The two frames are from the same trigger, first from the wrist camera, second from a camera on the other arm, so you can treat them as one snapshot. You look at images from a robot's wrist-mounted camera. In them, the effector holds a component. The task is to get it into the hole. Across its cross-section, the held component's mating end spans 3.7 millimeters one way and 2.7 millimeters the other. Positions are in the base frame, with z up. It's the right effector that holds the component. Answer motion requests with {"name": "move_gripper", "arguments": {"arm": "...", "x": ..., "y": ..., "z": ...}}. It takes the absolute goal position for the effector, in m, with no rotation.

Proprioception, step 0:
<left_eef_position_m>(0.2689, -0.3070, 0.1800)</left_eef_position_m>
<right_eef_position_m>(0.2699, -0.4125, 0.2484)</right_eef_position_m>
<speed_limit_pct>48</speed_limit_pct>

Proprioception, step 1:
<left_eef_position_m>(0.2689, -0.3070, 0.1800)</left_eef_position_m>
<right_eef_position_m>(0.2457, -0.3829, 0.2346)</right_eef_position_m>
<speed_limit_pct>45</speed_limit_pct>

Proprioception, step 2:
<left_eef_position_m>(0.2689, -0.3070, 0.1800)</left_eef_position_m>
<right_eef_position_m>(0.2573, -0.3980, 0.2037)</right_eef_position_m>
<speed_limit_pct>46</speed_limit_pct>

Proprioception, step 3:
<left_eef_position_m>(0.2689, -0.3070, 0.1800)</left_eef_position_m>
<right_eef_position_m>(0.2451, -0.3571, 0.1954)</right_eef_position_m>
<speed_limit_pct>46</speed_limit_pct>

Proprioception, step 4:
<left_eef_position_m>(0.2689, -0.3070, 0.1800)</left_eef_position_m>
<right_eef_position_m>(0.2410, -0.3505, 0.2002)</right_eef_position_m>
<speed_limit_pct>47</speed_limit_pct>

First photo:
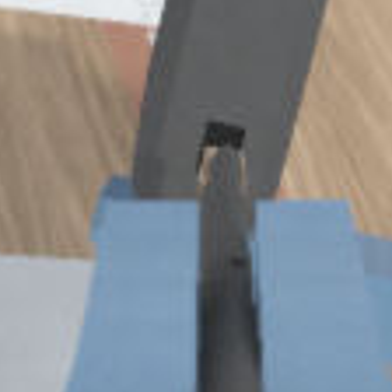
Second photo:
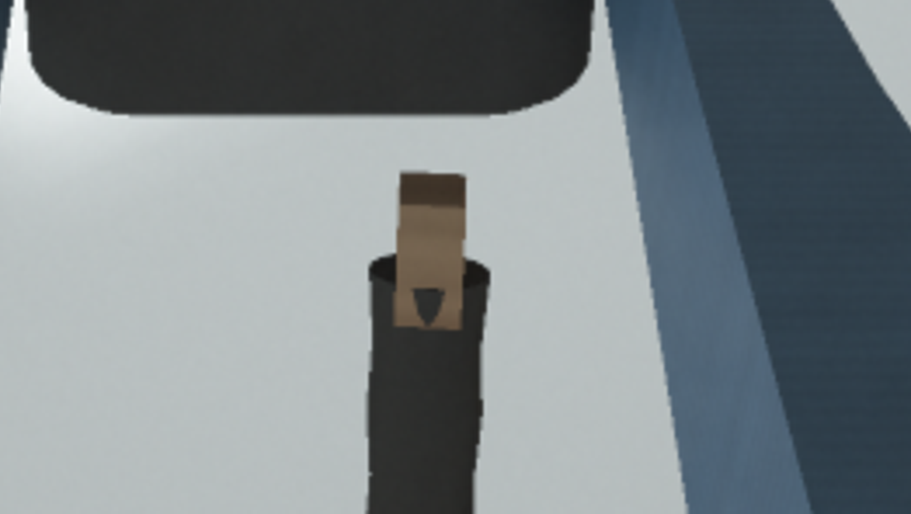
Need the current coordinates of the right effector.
(0.2410, -0.3505, 0.2002)

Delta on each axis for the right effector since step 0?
(-0.0289, 0.0620, -0.0482)

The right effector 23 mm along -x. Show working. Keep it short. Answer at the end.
Now at (0.2410, -0.3505, 0.2002)
Move by (-0.0230, 0.0000, 0.0000)
x: 0.2410 - 0.0230 = 0.2180
y: -0.3505 + 0.0000 = -0.3505
z: 0.2002 + 0.0000 = 0.2002
Answer: {"name": "move_gripper", "arguments": {"arm": "right", "x": 0.2180, "y": -0.3505, "z": 0.2002}}
